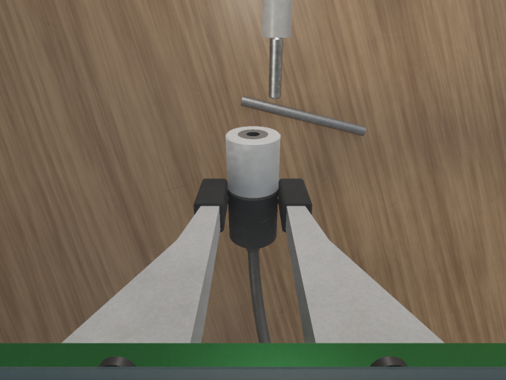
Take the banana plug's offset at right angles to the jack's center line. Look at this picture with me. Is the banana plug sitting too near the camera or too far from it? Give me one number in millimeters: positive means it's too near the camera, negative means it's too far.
-2.7 mm
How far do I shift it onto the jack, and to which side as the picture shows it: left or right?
6.9 mm to the left
